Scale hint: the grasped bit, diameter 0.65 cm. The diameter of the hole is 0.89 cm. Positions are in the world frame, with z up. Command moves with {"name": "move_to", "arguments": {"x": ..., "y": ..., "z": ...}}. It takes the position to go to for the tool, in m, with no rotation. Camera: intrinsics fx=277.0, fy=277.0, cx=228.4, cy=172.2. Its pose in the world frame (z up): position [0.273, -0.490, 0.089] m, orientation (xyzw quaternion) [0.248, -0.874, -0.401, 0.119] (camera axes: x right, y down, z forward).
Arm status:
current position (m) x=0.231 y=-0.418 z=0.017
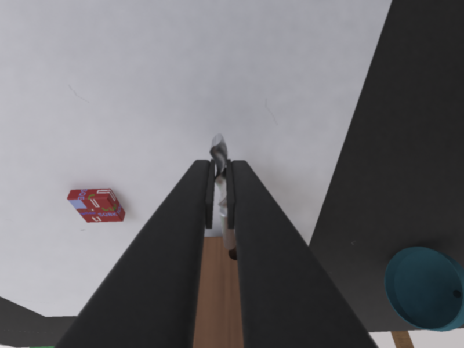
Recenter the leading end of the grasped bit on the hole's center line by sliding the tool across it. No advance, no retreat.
{"name": "move_to", "arguments": {"x": 0.228, "y": -0.420, "z": 0.018}}
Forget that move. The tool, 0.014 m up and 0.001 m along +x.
{"name": "move_to", "arguments": {"x": 0.232, "y": -0.418, "z": 0.031}}
